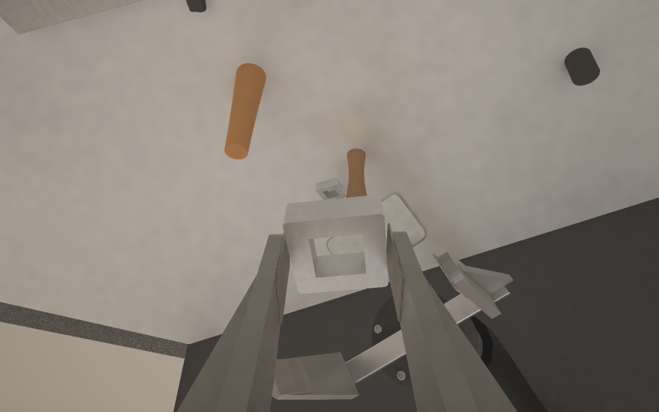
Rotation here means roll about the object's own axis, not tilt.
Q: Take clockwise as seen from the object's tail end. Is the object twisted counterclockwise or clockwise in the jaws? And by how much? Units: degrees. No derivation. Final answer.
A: 6° counterclockwise
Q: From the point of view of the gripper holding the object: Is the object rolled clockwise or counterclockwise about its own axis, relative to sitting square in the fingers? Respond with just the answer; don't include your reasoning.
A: Counterclockwise
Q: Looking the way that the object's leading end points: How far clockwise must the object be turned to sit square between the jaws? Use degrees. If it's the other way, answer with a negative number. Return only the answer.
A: 6
